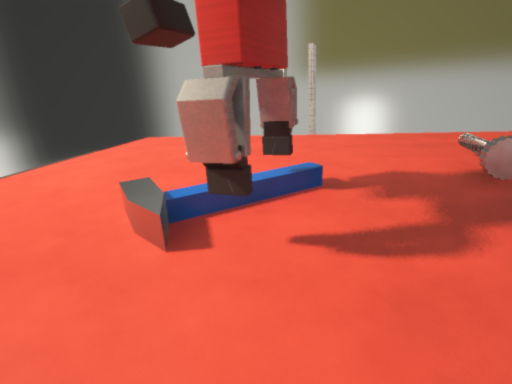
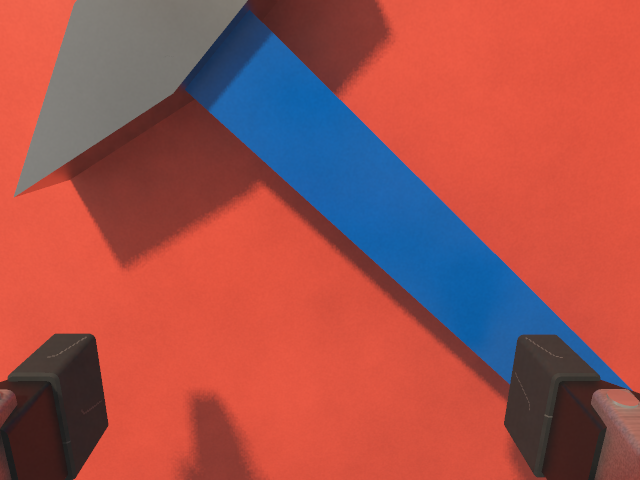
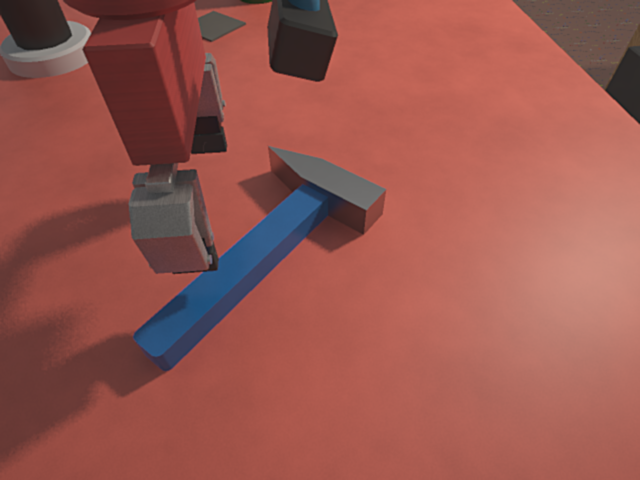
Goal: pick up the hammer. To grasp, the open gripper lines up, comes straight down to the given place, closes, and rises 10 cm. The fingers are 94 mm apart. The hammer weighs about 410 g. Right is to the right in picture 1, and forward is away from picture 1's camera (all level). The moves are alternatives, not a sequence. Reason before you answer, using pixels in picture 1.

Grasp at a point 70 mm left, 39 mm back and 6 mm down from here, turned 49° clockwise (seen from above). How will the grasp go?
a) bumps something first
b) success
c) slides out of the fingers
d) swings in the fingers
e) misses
Open fingertips: [62, 215] and [220, 187]
Their height above the table: 31 mm
Way in: clear.
Between the pads: nothing. They close 6 mm short of it.
Answer: e

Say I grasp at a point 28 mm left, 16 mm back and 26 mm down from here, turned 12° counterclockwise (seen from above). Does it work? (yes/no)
Open fingertips: [202, 244] and [233, 191]
Their height above the table: 10 mm
Way in: a finger hits the hammer at [246, 181].
Answer: no

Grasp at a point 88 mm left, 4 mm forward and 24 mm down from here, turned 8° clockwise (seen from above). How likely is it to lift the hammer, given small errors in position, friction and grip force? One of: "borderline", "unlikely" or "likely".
Open fingertips: [92, 229] and [185, 186]
Their height above the table: 13 mm
Way in: clear.
The fingers overlap it by 12 mm from their tips.
Width at the pads: 46 mm
Once gripped, the pads press on it about 25° from head-on.
Weight: about 410 g
Center of mass: [156, 204], 6 mm horizontally from the middle of where it's gripped
The pads can hold that.
Answer: likely

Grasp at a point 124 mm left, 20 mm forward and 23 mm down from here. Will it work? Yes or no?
Open fingertips: [57, 223] and [145, 183]
Their height above the table: 13 mm
Way in: clear.
The fingers overlap it by 12 mm from their tips.
They meet a corner or a slope.
That's too steep for friction to hold.
Answer: No

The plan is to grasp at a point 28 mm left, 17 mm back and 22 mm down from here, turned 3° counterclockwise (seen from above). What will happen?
Open fingertips: [190, 239] and [243, 188]
Their height above the table: 14 mm
Way in: a finger hits the hammer at [229, 182].
Answer: A finger hits the hammer on the way in.
